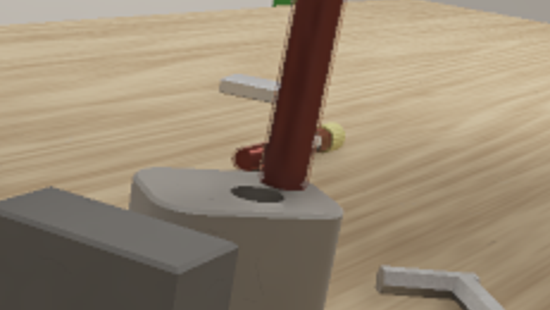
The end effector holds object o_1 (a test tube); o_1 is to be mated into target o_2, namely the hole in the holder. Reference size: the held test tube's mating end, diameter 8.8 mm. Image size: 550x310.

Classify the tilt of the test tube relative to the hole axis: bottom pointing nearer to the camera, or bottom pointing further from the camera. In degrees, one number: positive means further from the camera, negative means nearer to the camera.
-3
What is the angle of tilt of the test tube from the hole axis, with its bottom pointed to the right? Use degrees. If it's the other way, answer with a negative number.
-1
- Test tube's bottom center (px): x=282, y=185
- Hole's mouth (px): x=257, y=194
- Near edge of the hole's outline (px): x=255, y=201
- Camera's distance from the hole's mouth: 20.1 cm
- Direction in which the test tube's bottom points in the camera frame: [-0.14, 0.93, 0.34]
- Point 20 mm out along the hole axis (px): x=277, y=77
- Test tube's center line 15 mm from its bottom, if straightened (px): x=297, y=99
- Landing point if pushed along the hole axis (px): x=280, y=193
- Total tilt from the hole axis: 4°
